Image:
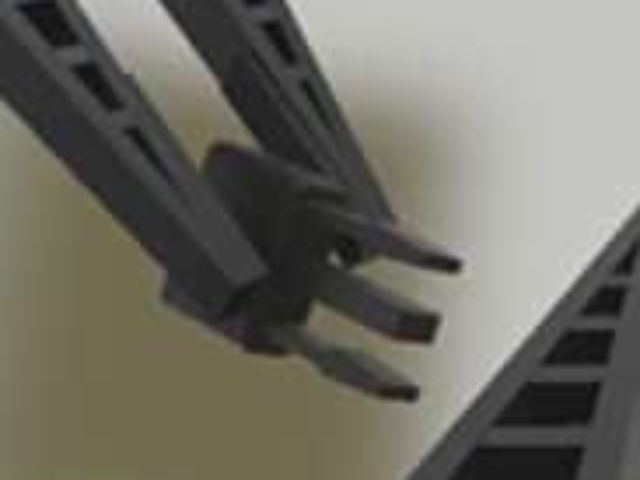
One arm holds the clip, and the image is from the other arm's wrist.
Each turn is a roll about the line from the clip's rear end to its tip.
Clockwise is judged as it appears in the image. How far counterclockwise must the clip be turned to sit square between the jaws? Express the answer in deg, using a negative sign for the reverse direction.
28
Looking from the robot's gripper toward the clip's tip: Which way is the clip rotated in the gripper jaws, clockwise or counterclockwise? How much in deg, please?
counterclockwise, 28°
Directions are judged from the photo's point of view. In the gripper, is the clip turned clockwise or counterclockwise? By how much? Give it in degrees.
clockwise, 28°
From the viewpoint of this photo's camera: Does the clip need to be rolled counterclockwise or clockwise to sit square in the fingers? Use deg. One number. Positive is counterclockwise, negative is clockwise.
28
